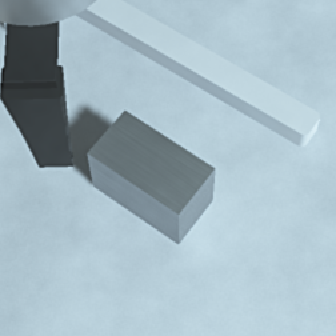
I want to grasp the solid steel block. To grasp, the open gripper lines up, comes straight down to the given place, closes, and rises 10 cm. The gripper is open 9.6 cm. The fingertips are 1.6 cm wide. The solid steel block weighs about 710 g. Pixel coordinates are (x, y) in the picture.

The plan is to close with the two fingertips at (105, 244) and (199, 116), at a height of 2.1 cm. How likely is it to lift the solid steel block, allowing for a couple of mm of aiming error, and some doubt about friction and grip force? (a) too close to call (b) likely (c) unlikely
b
